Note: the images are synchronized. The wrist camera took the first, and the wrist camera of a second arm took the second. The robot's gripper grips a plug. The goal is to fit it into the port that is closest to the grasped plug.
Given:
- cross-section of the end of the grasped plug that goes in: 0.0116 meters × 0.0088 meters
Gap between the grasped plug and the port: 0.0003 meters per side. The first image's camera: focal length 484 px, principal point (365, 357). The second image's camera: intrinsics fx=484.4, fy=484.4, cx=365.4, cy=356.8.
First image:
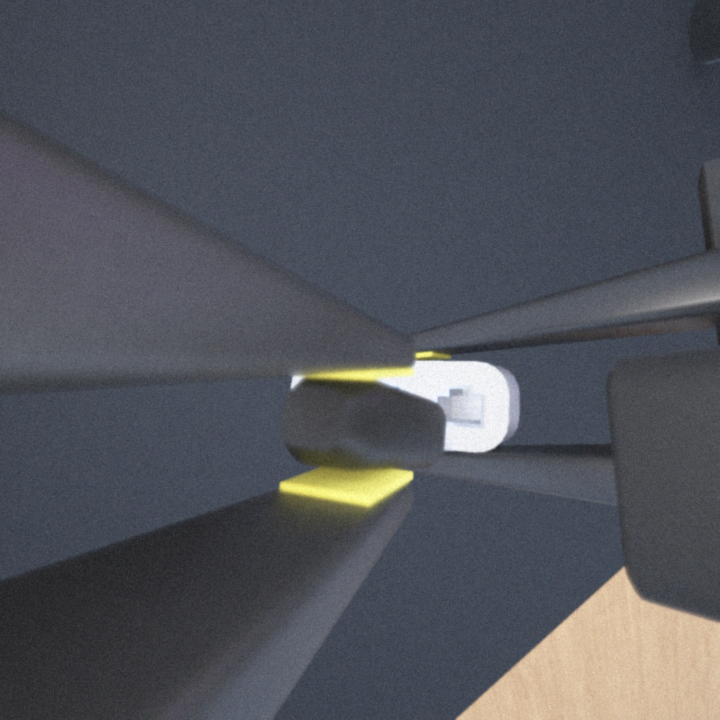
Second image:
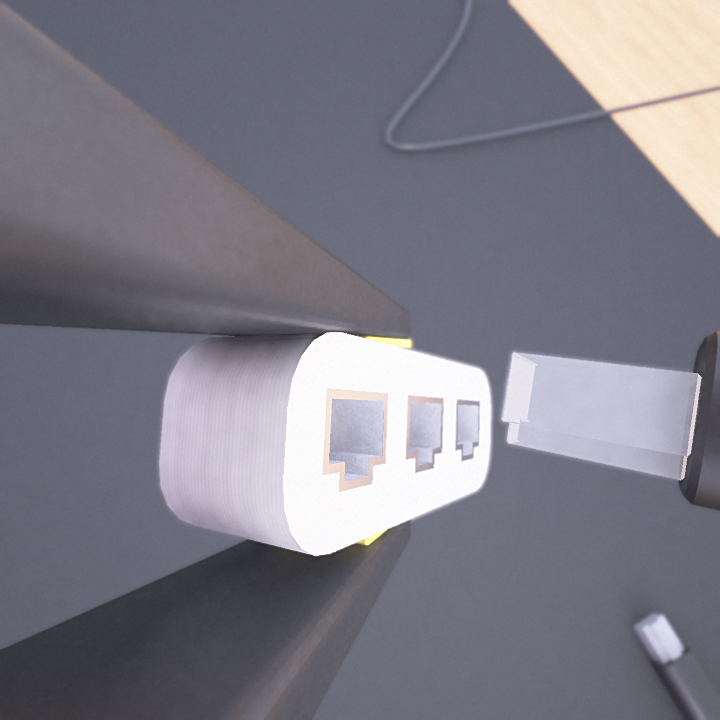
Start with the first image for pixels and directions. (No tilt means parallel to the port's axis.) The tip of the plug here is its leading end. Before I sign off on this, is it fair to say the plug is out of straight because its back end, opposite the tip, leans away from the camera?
No
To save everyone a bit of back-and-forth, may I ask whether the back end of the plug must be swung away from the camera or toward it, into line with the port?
Away
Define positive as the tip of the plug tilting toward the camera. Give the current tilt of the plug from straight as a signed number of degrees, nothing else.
-2
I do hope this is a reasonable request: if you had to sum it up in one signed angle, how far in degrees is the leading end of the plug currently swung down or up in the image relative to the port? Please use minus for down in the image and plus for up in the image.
-7°
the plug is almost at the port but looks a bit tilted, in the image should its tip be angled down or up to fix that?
its tip should be angled up.
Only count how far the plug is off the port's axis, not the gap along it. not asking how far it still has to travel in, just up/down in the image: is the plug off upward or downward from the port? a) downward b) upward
a
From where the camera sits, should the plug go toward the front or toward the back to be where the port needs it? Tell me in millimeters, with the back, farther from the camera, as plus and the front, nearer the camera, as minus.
-3.2 mm
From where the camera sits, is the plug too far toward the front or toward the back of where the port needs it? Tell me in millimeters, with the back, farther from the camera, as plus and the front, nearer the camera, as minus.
+3.2 mm
